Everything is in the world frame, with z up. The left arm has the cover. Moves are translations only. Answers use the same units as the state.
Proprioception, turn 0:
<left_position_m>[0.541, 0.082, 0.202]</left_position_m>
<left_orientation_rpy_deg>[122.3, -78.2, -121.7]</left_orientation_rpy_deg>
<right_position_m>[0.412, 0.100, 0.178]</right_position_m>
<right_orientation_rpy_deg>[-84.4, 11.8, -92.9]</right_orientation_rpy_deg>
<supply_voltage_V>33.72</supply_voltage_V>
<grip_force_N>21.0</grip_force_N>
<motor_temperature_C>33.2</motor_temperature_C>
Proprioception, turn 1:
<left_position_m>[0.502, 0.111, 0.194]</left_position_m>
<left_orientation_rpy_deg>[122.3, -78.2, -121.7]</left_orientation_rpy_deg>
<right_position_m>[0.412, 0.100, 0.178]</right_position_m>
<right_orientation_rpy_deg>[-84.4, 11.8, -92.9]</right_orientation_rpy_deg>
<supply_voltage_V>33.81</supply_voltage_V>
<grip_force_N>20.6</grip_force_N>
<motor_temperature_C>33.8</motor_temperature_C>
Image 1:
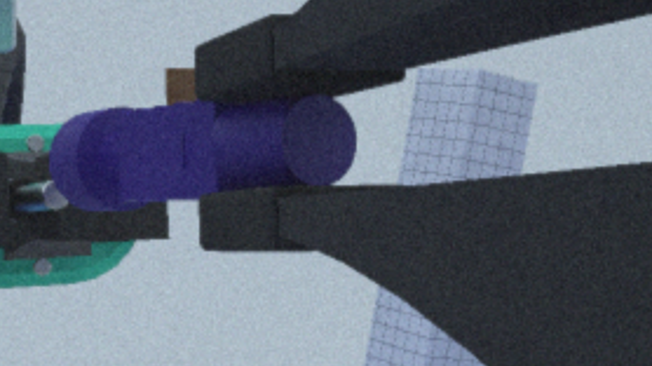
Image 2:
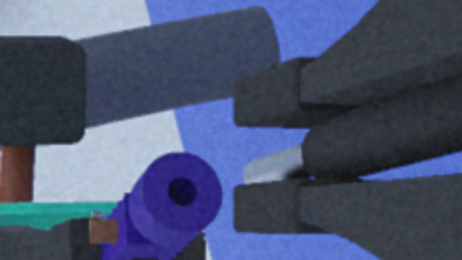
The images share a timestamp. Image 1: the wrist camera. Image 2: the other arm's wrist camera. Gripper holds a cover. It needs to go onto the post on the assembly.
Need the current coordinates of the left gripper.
[0.502, 0.111, 0.194]
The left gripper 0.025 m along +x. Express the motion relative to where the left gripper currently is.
[0.025, 0.000, 0.000]
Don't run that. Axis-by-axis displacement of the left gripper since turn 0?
[-0.039, 0.029, -0.008]
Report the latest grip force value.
20.6 N
